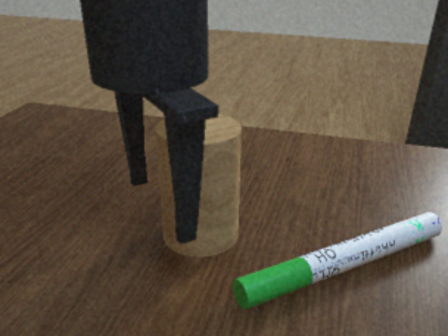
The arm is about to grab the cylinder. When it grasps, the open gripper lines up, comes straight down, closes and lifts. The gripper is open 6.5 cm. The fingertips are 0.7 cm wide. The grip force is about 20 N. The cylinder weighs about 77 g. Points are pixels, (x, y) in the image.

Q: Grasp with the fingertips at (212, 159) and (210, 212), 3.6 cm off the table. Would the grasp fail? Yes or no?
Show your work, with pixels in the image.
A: Way in: clear.
The fingers overlap it by 3.6 cm from their tips.
Width at the pads: 4.6 cm
Once gripped, the pads press on it about 5° from head-on.
Weight: about 77 g
Center of mass: (199, 184), 0.7 cm horizontally from the middle of where it's gripped
The pads can hold that.
Answer: No
